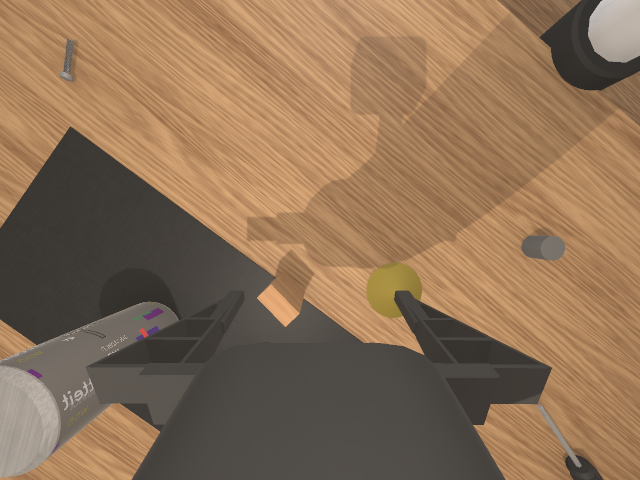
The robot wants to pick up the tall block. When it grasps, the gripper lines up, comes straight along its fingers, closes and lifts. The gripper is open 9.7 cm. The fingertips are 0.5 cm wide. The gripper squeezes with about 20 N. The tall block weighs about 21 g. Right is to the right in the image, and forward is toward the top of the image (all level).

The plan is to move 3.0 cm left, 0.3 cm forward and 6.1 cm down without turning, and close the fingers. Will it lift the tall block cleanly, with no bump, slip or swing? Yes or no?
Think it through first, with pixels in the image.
Open fingertips: (234, 272) and (339, 272)
Their height above the table: 3.7 cm
Way in: clear.
The fingers overlap it by 2.9 cm from their tips.
They meet a corner or a slope.
That's too steep for friction to hold.
Answer: No

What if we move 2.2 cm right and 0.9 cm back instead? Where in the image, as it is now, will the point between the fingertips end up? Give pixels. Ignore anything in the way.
(354, 309)

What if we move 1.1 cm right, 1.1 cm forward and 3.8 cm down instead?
(333, 268)

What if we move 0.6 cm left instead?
(309, 295)

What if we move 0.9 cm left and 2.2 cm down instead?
(307, 286)
